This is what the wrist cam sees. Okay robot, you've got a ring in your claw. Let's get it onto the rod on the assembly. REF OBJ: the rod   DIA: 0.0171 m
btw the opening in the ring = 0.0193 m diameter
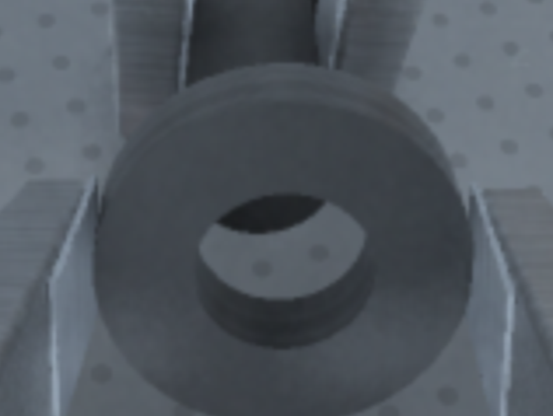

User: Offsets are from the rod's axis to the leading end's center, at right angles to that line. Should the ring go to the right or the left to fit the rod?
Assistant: It should go to the left.

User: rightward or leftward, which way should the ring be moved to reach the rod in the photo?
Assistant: leftward

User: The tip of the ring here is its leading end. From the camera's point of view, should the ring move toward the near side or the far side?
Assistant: Toward the near side.

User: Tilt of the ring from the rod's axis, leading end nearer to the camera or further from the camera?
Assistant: further

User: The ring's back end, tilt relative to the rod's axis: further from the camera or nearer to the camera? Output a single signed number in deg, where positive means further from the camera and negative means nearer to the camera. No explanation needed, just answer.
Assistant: -8
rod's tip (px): [261, 174]
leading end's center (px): [281, 226]
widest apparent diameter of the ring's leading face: 362 px
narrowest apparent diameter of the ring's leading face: 311 px
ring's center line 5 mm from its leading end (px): [282, 250]
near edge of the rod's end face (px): [254, 111]
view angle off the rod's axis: 37°
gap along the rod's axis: 3.4 mm
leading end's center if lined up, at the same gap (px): [262, 192]
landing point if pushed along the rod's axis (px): [279, 207]
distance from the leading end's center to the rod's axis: 5.3 mm
